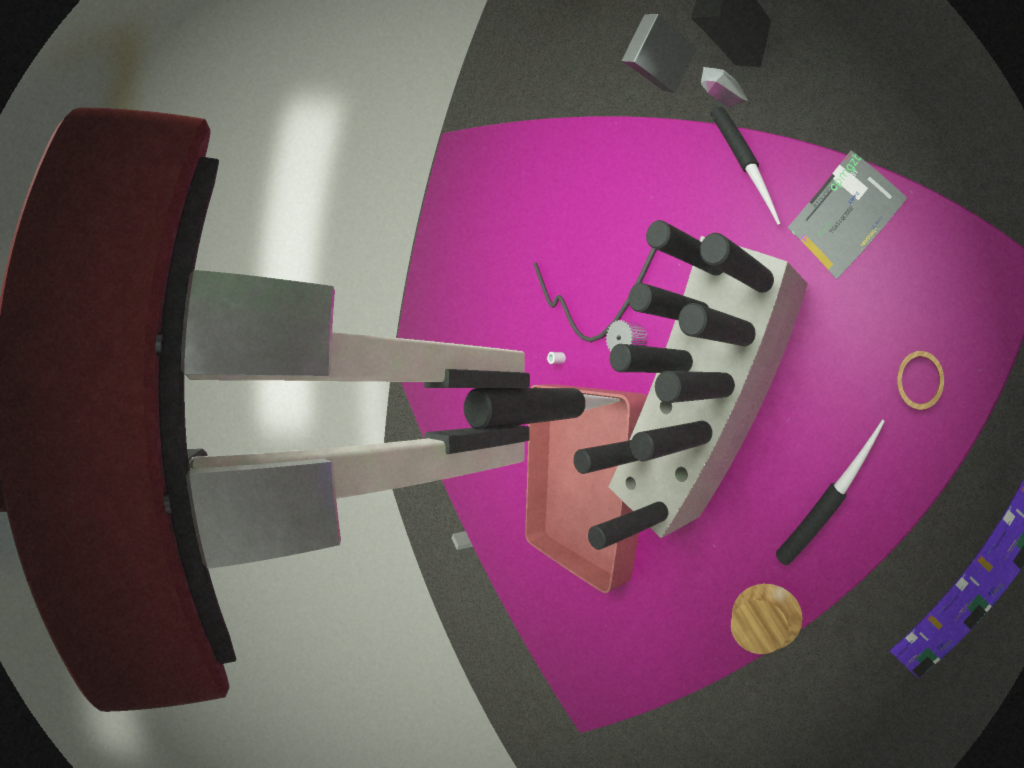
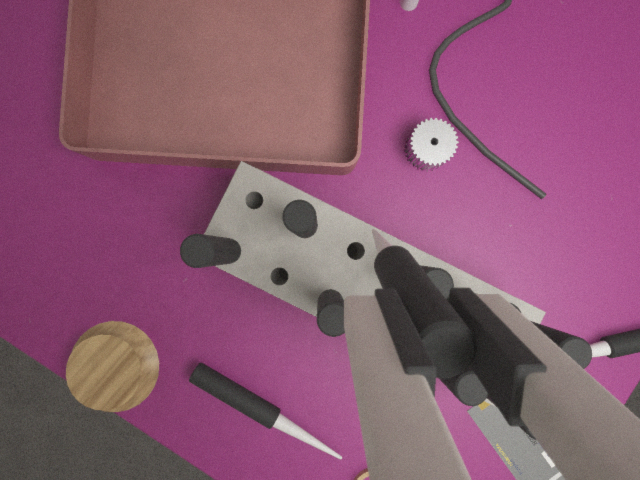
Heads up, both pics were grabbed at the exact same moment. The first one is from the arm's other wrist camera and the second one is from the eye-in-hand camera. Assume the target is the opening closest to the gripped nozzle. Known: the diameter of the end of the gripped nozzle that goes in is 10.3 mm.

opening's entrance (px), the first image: (665, 406)
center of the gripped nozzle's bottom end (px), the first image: (618, 400)
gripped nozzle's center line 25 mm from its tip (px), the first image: (600, 401)
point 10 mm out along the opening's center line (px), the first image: (657, 407)
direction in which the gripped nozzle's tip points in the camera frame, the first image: [0.66, 0.00, 0.75]
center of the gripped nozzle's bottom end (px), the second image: (373, 230)
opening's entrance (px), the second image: (355, 250)
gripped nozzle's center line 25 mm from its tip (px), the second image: (381, 243)
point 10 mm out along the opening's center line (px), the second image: (357, 250)
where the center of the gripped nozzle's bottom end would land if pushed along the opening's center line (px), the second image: (365, 233)
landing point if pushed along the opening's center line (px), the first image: (654, 397)
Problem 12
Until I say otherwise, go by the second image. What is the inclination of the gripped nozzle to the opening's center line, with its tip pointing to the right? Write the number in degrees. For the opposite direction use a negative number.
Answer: -1
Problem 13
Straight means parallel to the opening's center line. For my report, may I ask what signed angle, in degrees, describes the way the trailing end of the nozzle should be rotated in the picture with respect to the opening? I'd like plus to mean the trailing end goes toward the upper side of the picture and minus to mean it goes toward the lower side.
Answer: +16°
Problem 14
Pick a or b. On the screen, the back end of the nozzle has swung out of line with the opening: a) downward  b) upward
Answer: a
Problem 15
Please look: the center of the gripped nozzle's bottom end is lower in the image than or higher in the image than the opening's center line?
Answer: higher
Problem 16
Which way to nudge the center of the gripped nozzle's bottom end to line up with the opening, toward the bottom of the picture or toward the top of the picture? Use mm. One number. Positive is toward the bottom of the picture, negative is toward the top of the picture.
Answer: 10.3
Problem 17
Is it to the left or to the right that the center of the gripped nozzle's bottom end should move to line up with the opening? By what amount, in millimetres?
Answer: left, 6.0 mm
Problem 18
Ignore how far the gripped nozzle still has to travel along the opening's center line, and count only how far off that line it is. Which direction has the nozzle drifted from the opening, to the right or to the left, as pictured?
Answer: It has drifted to the right.
